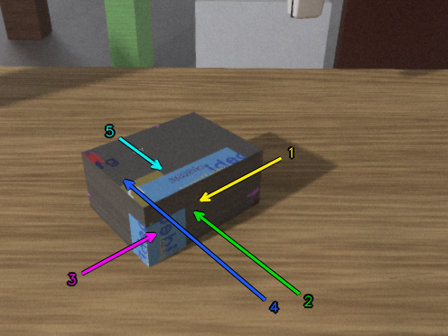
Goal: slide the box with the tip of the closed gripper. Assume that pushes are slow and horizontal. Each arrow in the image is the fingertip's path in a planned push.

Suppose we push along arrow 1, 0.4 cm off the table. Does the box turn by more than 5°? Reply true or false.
true
